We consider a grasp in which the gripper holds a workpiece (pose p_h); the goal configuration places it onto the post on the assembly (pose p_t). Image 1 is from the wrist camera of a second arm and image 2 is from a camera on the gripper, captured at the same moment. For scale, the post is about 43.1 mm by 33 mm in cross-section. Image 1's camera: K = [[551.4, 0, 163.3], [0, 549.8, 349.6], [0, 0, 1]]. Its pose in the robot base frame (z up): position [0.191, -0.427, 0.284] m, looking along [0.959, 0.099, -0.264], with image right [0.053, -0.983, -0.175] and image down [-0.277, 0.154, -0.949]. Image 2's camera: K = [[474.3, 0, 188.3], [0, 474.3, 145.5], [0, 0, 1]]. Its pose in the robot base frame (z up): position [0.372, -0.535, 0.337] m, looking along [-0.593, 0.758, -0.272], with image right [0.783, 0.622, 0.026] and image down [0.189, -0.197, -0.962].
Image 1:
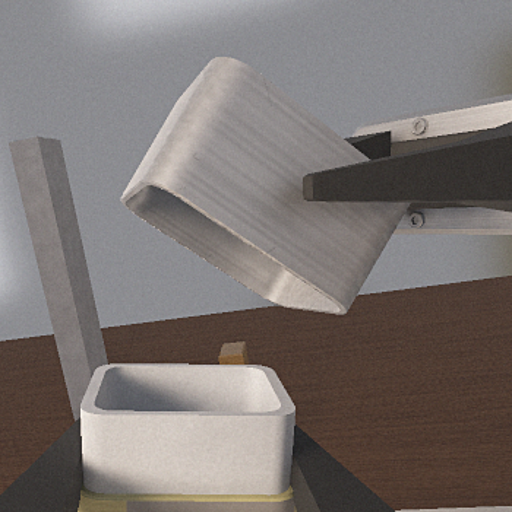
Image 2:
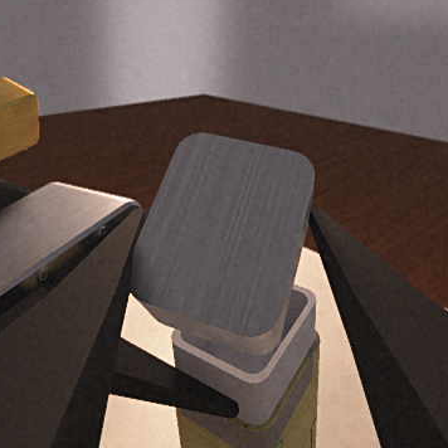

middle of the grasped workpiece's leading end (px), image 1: [225, 254]
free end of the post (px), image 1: [185, 386]
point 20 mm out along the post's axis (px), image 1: [187, 297]
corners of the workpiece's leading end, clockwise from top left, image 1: [115, 202], [147, 174], [359, 317], [275, 306]
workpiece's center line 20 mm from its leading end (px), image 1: [273, 171]
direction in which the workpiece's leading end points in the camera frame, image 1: [-0.50, 0.86, 0.00]
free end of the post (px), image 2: [246, 315]
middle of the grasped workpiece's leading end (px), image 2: [231, 256]
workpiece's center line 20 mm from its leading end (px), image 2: [224, 229]
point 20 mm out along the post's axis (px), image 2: [243, 265]
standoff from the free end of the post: 28.9 mm
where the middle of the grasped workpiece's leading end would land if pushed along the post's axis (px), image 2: [235, 332]
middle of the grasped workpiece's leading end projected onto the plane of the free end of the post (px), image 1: [220, 385]

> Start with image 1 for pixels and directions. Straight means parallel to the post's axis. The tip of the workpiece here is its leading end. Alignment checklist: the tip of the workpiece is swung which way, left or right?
left

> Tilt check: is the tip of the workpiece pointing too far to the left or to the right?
left

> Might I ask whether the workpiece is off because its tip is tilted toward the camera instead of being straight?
Yes

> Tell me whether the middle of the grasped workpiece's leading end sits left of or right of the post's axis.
right

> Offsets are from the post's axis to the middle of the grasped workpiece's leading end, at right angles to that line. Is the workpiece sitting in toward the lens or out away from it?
out

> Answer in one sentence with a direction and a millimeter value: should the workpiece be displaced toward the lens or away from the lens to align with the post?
It should be displaced 1.2 mm toward the lens.

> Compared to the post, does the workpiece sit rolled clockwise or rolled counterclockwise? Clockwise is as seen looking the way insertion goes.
counterclockwise

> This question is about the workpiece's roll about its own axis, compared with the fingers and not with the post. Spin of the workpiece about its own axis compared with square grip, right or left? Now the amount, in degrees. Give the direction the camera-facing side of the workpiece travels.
left, 19 deg

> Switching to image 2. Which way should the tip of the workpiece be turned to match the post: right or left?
Left

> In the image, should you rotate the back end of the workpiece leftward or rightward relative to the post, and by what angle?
Rightward, 4°

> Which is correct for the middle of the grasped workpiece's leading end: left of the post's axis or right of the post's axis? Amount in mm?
left, 3.5 mm

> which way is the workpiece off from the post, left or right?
left

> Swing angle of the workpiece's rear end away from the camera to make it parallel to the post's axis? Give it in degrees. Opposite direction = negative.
33

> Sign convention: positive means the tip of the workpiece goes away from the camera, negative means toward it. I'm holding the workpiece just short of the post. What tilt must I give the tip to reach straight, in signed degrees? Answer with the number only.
-33
